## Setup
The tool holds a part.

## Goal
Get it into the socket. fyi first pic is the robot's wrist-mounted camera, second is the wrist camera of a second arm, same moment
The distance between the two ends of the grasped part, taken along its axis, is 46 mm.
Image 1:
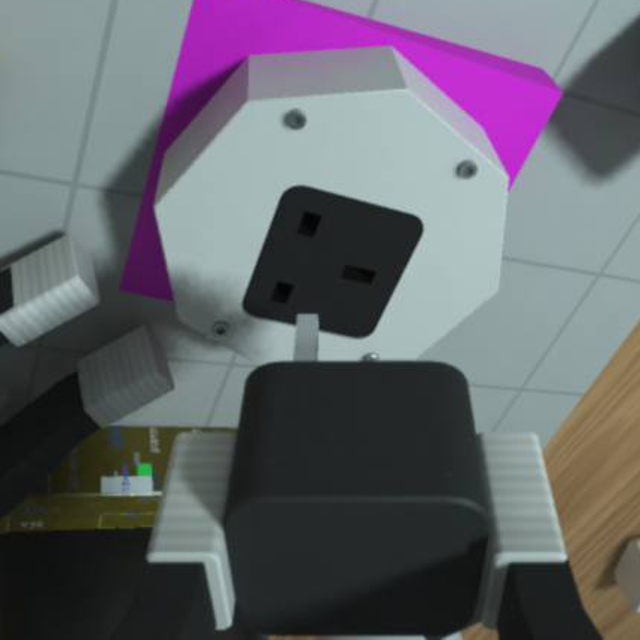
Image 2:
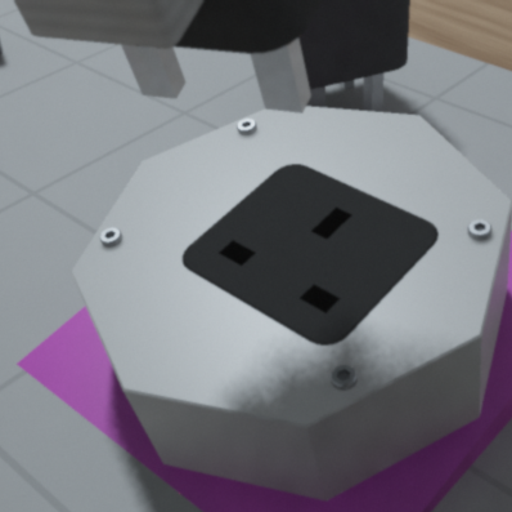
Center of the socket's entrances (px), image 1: (330, 268)
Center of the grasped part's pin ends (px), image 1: (356, 364)
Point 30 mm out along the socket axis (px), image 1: (341, 349)
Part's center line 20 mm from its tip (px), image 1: (356, 441)
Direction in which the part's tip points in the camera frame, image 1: [0.00, -0.58, 0.81]
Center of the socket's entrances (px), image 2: (308, 245)
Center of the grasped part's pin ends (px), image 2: (246, 58)
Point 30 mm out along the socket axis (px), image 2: (283, 124)
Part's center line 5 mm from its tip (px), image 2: (239, 33)
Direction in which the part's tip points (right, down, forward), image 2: [0.16, 0.56, 0.82]
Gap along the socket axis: 41.0 mm
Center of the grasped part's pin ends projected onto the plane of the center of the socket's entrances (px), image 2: (286, 233)
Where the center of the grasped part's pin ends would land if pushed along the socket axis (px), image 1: (339, 249)
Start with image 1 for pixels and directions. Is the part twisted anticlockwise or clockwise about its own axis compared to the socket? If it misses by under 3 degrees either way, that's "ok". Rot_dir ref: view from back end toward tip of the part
Anticlockwise
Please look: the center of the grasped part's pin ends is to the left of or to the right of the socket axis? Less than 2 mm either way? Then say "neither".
Right
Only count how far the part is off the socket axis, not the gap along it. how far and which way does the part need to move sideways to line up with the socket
2.8 mm left
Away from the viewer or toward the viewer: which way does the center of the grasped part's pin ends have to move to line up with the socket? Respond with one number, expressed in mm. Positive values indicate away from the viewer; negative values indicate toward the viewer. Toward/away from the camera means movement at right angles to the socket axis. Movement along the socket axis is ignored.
+5.4
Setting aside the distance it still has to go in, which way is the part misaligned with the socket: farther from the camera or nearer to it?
Nearer
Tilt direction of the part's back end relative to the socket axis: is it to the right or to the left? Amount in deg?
6 degrees left
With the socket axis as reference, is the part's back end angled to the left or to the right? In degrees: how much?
6 degrees left
